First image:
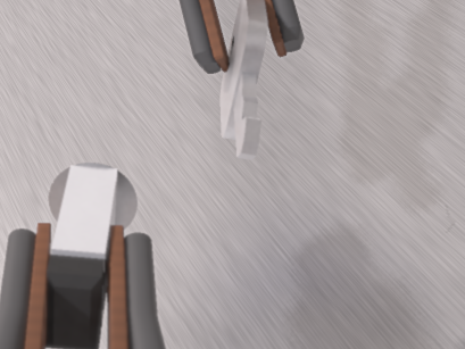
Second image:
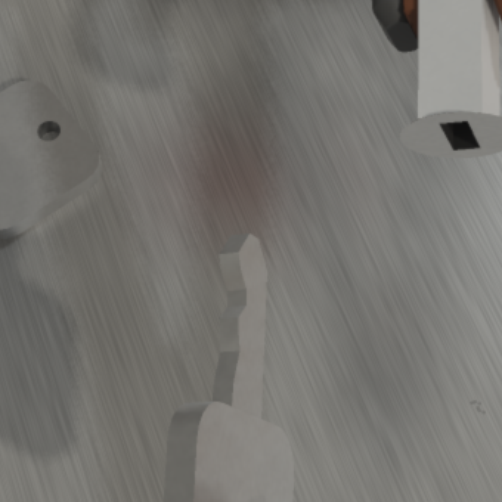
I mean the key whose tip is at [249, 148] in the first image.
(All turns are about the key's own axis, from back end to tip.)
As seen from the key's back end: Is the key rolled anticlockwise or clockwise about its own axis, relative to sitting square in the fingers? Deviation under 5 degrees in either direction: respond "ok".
Anticlockwise

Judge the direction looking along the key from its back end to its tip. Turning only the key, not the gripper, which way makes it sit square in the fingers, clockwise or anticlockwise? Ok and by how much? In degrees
27.5 degrees clockwise

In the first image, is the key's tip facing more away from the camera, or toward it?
Toward

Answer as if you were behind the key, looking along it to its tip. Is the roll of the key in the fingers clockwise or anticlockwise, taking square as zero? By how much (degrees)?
27.5 degrees anticlockwise
